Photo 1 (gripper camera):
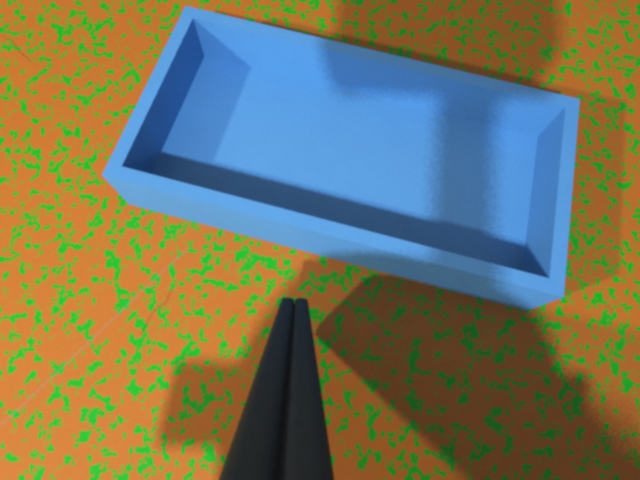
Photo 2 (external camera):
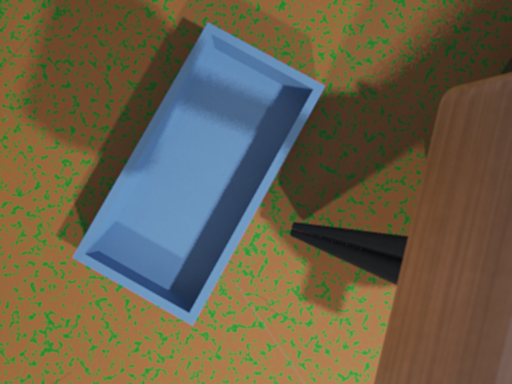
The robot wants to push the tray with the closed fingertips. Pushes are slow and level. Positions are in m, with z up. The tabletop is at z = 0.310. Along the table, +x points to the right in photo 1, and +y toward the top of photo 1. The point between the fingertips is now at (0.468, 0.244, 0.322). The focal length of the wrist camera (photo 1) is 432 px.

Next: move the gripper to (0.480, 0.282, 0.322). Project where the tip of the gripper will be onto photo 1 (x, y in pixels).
(338, 187)

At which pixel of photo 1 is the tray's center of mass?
(349, 158)

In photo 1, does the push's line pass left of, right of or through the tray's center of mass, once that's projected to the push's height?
Through it

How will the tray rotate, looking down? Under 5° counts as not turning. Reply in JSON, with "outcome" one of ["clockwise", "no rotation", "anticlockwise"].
{"outcome": "no rotation"}
